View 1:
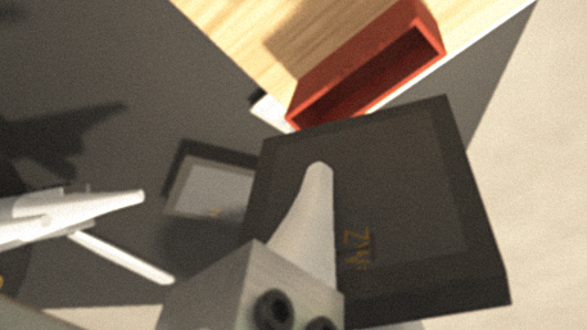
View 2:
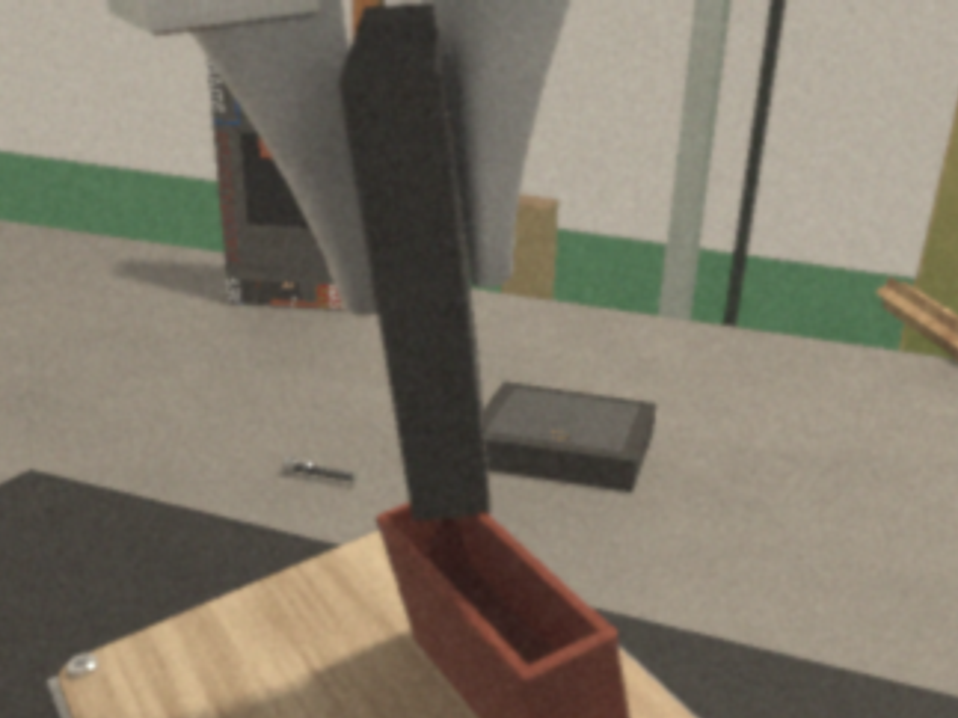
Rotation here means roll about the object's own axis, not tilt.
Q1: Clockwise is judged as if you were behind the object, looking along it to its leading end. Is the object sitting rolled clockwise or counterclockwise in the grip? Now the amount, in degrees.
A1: clockwise, 24 deg

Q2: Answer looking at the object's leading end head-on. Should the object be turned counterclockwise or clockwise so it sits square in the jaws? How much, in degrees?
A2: clockwise, 24 deg

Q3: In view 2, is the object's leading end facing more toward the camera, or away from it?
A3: away

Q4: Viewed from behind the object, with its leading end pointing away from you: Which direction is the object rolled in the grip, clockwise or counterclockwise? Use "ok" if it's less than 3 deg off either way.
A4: clockwise
